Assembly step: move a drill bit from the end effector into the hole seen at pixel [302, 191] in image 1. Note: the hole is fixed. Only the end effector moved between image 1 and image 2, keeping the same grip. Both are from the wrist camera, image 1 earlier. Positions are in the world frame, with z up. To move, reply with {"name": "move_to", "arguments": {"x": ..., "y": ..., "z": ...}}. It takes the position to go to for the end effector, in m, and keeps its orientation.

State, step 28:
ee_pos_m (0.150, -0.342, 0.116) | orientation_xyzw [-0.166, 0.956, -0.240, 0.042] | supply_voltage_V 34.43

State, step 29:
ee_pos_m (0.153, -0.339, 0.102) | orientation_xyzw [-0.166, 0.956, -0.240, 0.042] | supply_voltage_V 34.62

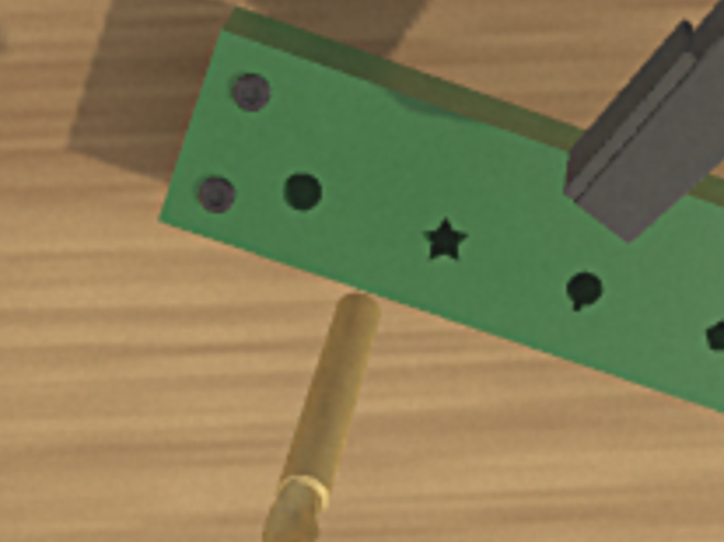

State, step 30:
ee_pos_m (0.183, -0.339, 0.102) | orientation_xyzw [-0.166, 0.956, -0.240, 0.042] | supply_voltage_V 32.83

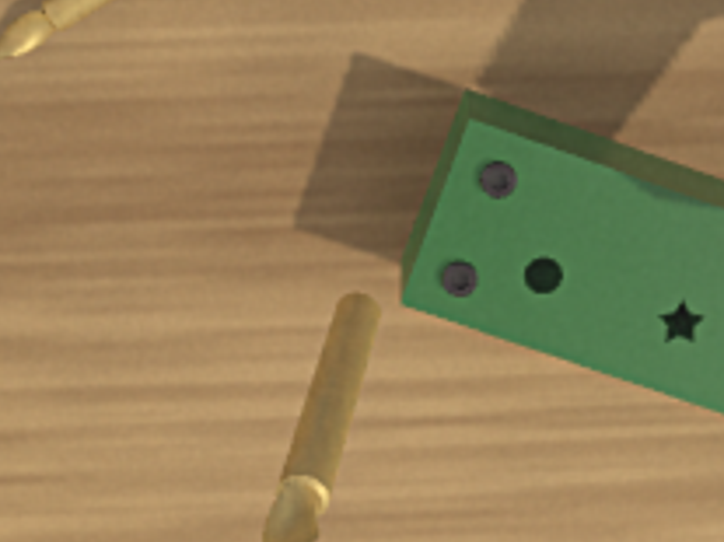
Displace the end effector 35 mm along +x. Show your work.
Now at (0.183, -0.339, 0.102)
Move by (0.035, 0.000, 0.000)
x: 0.183 + 0.035 = 0.218
y: -0.339 + 0.000 = -0.339
z: 0.102 + 0.000 = 0.102
So: {"name": "move_to", "arguments": {"x": 0.218, "y": -0.339, "z": 0.102}}
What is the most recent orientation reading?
[-0.166, 0.956, -0.240, 0.042]
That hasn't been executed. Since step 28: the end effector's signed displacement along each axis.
(0.033, 0.003, -0.014)
